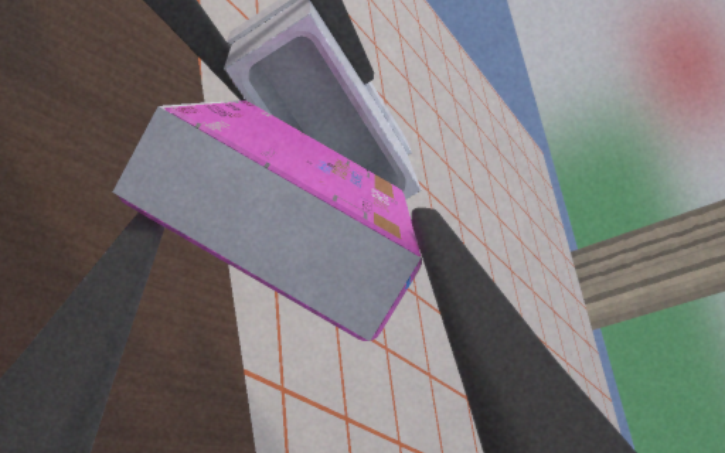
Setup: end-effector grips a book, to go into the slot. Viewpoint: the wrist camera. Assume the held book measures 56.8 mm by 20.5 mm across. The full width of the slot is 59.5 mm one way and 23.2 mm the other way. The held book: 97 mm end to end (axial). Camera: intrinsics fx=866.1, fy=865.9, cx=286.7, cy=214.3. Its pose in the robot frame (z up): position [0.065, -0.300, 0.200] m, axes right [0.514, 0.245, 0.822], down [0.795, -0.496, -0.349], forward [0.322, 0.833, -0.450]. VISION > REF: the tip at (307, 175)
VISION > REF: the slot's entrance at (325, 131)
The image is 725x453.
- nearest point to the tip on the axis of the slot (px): (328, 152)
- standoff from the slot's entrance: 0.0207 m
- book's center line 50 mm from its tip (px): (291, 195)
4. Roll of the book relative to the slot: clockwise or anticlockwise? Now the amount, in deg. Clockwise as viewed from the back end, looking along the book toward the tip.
anticlockwise, 28°
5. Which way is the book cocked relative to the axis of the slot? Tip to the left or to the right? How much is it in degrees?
right, 4°
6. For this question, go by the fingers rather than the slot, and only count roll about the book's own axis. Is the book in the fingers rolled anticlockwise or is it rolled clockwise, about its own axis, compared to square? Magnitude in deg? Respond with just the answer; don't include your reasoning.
clockwise, 29°
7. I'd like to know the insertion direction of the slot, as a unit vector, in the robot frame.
[0.00, 0.96, -0.28]
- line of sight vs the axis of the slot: 17°
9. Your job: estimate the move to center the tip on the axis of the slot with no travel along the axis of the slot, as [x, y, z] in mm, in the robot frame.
[-3.1, 2.5, 8.5]
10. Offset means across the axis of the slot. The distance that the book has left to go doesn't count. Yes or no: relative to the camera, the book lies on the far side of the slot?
Yes
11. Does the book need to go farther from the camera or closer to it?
Closer to the camera, by 6.6 mm.
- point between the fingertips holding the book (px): (289, 215)
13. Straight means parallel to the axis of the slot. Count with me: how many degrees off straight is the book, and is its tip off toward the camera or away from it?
14 degrees, away from the camera.
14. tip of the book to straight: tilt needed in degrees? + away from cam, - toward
-14°
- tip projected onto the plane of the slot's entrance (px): (306, 153)
